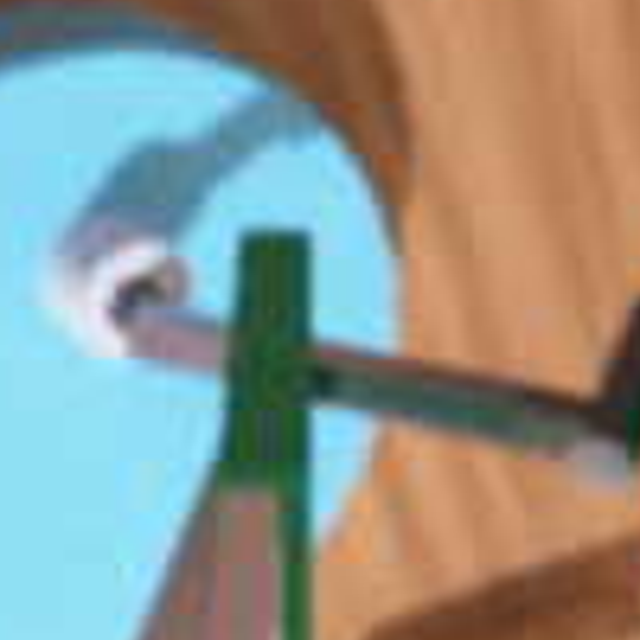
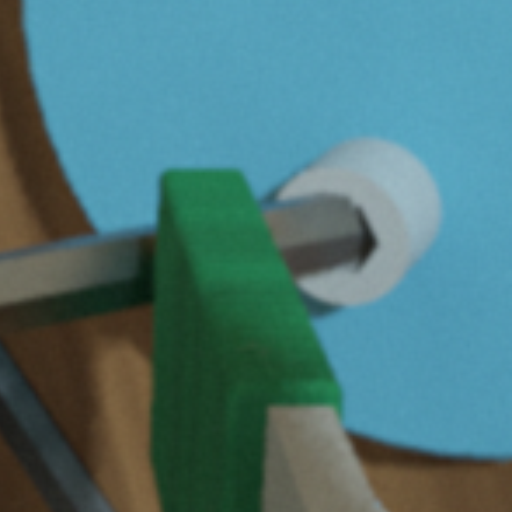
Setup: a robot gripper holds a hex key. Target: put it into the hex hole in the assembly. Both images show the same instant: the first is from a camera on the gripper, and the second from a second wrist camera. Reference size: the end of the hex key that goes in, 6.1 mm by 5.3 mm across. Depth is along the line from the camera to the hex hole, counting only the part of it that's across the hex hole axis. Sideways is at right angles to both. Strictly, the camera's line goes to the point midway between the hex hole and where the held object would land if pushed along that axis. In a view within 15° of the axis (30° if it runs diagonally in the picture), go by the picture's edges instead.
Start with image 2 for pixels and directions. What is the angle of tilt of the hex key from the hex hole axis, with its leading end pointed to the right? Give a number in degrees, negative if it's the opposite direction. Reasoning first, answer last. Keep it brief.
Leading end at [343, 226]
20 mm back along its center line: [121, 269]
If it were straight, that would be at [245, 318]
The difference has a component of 148.4 px to the left
At about 13.06 px/mm, that's 148.4 / 13.06 = 11.4 mm
Its rear end leans asin(11.4 / 20) = 35° that way, so its leading end points to the right
=> 35

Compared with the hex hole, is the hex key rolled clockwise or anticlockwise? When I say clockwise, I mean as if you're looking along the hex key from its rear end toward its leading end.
Anticlockwise

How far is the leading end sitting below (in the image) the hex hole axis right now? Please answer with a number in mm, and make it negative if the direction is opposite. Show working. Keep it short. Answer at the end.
Leading end at [343, 226], hex hole at [338, 236]
Gap along the axis ≈ 1.9 mm
Pushed straight in, it lands at [351, 218]
Its miss has a component of 20.2 px toward the top of the picture
Scale that way ≈ 11.73 px/mm
Offset = 20.2 / 11.73 = 1.7 mm
=> -1.7
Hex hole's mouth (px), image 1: [137, 303]
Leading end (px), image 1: [137, 331]
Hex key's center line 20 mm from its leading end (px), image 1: [341, 377]
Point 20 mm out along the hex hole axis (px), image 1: [243, 404]
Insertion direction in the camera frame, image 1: [-0.52, -0.28, 0.81]
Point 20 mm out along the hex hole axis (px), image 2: [242, 328]
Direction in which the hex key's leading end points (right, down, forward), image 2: [0.91, -0.13, 0.39]
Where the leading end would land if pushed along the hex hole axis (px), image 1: [128, 322]
